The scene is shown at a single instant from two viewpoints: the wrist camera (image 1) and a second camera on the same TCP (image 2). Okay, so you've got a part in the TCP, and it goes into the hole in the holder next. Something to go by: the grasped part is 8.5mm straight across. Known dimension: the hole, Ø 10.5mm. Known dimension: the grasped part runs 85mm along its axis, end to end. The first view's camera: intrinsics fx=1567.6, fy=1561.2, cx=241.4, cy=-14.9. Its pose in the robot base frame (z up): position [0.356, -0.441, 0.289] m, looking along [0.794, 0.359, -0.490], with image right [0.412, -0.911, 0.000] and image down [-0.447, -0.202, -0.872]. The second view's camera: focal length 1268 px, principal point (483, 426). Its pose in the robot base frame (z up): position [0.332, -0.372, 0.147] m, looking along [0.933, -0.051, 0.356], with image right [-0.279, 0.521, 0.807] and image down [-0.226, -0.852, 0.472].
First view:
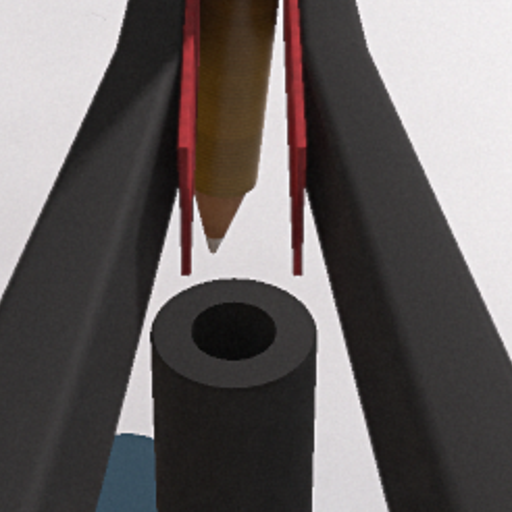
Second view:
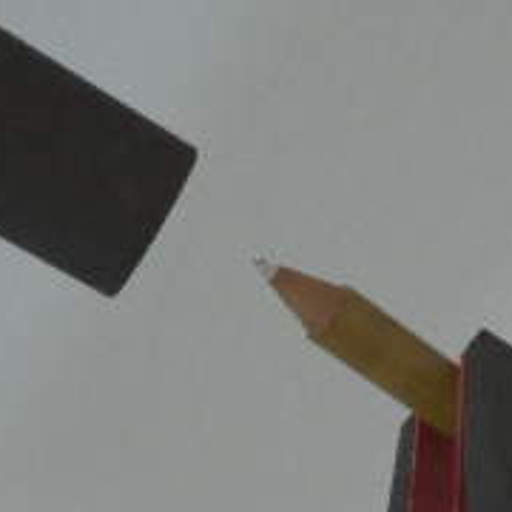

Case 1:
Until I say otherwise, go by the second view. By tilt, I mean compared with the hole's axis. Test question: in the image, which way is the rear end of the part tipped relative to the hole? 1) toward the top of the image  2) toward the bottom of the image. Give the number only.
2
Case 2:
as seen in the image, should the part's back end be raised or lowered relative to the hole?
it should be raised.
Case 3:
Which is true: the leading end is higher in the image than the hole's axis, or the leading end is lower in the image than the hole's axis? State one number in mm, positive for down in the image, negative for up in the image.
-2.5
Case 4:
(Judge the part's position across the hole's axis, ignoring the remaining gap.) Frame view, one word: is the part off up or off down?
up
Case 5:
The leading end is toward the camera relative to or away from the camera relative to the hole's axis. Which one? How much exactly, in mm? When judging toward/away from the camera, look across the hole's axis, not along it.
Toward, 0.6 mm
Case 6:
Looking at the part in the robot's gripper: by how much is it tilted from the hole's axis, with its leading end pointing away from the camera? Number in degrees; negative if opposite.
-2
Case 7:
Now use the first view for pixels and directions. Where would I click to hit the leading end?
(212, 251)
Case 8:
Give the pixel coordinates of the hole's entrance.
(233, 330)
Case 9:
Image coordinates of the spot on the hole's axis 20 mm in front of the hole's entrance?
(233, 199)
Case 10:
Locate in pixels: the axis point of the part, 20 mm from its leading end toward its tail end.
(227, 112)
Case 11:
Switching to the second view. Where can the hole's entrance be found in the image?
(155, 224)
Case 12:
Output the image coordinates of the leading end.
(254, 259)
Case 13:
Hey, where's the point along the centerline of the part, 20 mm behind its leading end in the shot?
(383, 351)
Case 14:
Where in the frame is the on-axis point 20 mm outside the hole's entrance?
(300, 310)
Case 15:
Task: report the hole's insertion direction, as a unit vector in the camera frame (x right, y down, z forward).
[-0.81, -0.47, -0.36]
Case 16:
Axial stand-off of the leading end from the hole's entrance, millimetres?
11.9 mm
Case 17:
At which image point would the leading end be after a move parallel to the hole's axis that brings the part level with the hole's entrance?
(166, 207)
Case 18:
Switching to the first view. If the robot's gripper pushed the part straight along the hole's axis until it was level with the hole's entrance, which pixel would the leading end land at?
(213, 327)
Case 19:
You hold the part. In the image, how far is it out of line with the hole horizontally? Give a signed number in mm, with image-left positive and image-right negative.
+2.4 mm
